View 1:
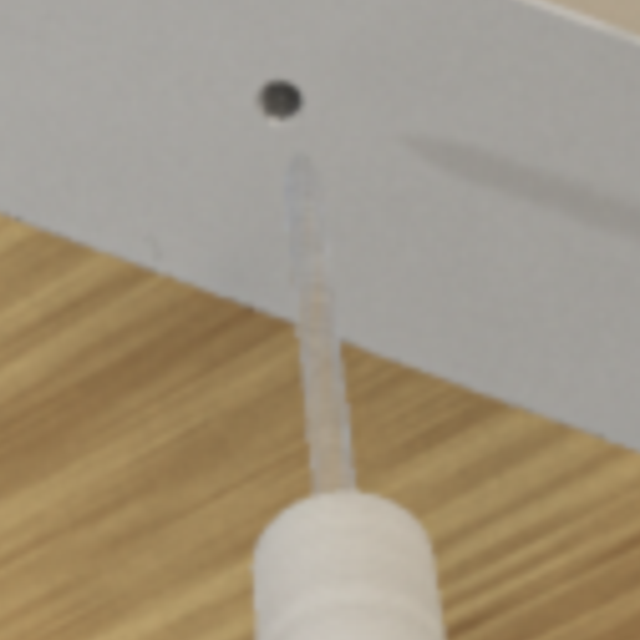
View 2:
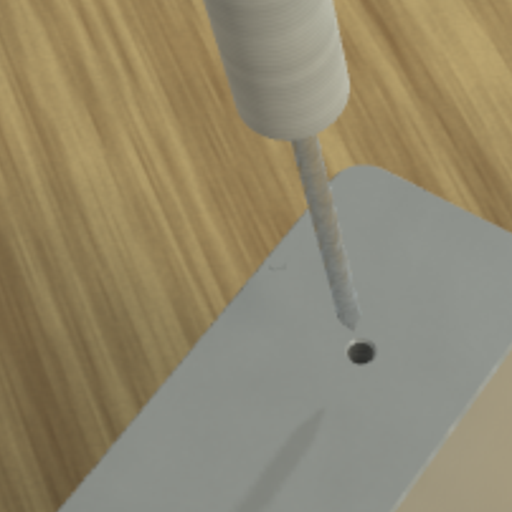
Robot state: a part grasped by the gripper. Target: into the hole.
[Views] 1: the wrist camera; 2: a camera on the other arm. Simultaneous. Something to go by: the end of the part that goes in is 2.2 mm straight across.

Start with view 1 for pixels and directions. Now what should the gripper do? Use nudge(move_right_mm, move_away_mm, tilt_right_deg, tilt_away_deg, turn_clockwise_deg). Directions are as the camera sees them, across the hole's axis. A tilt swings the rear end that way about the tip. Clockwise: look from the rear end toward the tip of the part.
nudge(-1.9, 0.0, -10, -3, 0)
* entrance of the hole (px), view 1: (280, 102)
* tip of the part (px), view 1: (299, 152)
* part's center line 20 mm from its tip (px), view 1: (318, 334)
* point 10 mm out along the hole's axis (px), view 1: (260, 170)
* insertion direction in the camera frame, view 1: [0.18, -0.44, 0.88]
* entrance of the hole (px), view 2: (360, 351)
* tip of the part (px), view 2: (352, 329)
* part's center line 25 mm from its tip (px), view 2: (318, 196)
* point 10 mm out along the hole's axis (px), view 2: (362, 291)
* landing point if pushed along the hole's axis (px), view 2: (352, 366)
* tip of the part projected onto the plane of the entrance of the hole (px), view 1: (310, 110)
